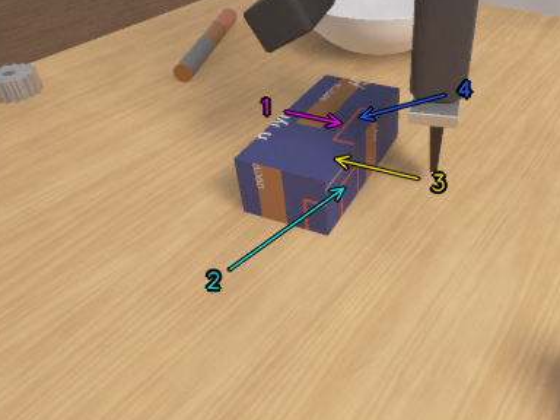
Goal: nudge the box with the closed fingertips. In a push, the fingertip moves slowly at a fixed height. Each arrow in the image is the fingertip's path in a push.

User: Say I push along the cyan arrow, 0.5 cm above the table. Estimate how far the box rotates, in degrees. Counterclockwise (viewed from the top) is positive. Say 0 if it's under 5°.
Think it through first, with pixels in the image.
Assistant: The push goes from [229, 269] to [343, 188].
In the image, it goes mostly right.
The center of mass is at [326, 146]. Projected to the push's height, it's at [327, 164].
The push's line passes below the center of mass.
Pushing right, below the center of mass, turns it counterclockwise.
Answer: 19
